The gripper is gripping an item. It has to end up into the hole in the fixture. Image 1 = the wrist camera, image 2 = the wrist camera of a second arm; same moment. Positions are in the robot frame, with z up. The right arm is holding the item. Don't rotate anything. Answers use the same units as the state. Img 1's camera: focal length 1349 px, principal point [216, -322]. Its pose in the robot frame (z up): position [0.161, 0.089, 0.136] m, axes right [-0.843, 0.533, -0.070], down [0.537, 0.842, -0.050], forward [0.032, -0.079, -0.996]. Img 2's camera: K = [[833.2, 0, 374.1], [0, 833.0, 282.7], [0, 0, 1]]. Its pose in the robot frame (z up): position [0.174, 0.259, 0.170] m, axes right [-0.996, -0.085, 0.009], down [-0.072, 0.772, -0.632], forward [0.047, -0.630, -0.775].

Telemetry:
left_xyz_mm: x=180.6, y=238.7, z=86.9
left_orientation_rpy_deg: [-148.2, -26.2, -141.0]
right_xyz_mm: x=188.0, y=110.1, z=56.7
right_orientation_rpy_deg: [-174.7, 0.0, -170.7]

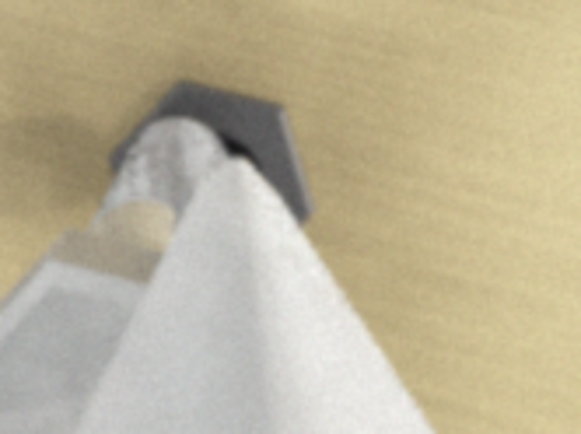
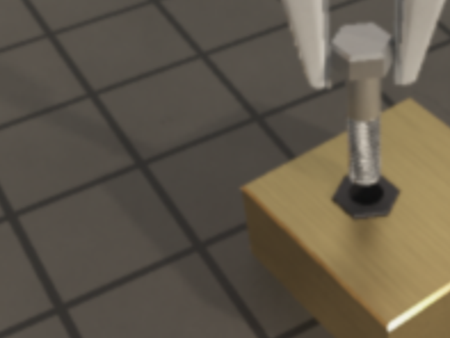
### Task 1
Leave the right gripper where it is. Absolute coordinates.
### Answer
x=188.0, y=110.1, z=56.7

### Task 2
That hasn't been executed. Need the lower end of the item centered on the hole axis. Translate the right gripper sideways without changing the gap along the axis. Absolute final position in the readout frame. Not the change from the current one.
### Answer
x=187.3, y=113.4, z=56.7
